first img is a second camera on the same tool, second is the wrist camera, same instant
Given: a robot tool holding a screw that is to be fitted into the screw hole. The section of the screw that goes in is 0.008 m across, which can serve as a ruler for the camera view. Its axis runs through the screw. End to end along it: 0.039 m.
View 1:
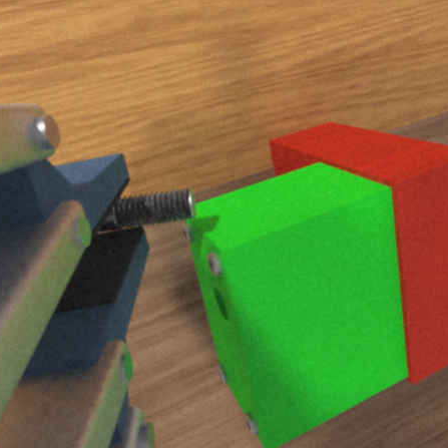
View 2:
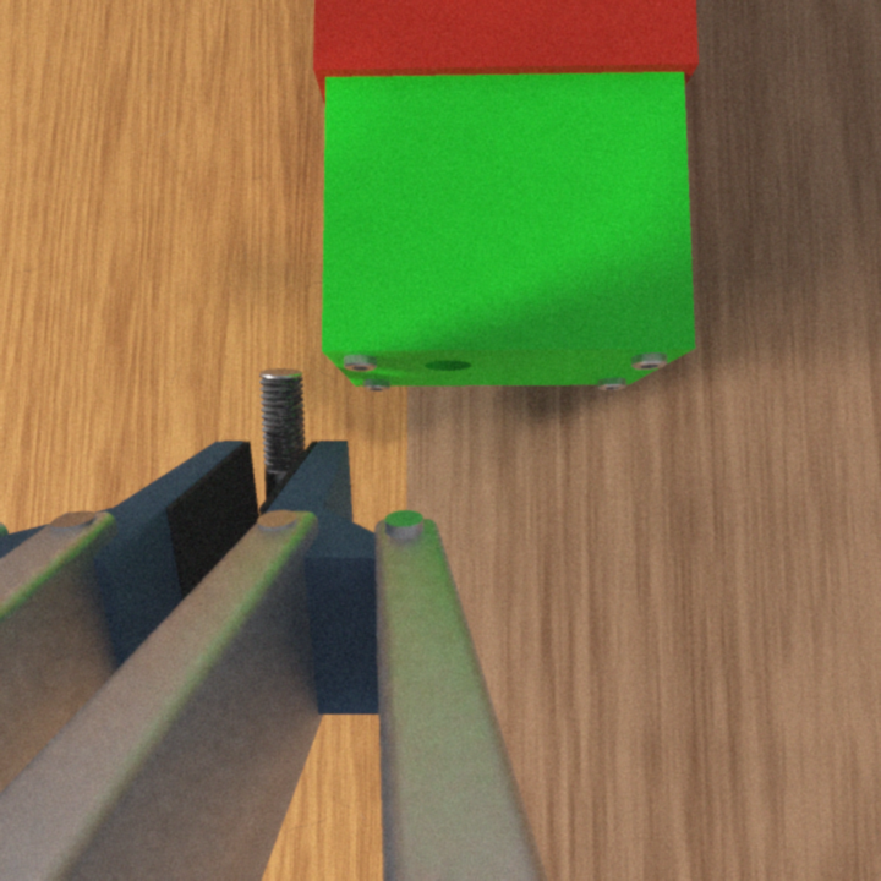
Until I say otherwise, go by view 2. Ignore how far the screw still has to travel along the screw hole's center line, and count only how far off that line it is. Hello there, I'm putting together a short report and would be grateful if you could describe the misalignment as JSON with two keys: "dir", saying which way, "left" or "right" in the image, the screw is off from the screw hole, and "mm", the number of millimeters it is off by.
{"dir": "left", "mm": 30}
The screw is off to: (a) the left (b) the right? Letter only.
a
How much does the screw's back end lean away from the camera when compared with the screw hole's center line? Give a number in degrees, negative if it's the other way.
22
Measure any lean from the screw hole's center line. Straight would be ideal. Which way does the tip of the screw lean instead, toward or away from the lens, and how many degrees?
Toward the lens, 22°
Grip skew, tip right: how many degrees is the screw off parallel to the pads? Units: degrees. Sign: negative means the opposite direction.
3
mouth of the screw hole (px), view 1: (220, 303)
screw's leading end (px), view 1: (193, 203)
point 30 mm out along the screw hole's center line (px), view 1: (108, 350)
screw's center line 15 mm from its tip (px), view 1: (131, 211)
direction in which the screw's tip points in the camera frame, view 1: [0.99, -0.14, -0.05]
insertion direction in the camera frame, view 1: [0.91, -0.29, 0.29]
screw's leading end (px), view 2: (281, 371)
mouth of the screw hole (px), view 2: (448, 365)
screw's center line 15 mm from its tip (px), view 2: (284, 450)
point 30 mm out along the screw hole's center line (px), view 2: (448, 528)
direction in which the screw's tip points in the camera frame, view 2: [0.05, -0.95, -0.29]
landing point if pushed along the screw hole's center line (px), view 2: (281, 363)
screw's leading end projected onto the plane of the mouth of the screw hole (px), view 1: (199, 201)
